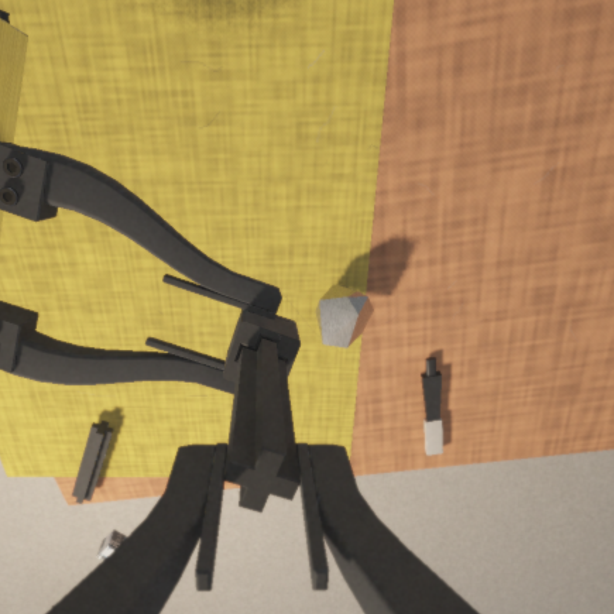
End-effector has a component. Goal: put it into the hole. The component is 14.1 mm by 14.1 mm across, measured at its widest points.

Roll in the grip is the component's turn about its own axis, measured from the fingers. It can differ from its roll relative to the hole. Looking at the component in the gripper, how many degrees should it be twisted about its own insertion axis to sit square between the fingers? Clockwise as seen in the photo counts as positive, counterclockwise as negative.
-19°
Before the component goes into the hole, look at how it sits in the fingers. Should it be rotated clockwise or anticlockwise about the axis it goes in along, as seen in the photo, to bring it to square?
It should be rotated anticlockwise.
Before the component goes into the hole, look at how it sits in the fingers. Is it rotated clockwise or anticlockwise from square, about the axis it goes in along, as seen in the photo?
It's rotated clockwise from square.
